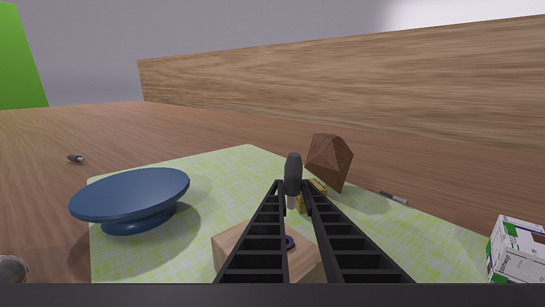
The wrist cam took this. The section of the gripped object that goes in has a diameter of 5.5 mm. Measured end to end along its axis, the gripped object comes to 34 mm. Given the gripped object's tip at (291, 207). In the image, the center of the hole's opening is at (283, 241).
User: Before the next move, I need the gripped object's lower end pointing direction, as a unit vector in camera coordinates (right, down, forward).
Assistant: [-0.02, 0.93, 0.36]

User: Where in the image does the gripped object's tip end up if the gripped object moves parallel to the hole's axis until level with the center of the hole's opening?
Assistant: (290, 234)

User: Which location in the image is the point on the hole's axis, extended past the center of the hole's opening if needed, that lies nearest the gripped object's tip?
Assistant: (284, 213)

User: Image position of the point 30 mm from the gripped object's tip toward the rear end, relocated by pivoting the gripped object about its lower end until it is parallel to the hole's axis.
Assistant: (292, 161)

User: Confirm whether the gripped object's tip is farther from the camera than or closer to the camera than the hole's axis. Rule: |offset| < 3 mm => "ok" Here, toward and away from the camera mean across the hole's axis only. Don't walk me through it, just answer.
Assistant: Farther

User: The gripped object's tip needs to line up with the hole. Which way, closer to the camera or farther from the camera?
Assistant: Closer

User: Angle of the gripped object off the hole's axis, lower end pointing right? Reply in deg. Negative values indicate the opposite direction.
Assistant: -1
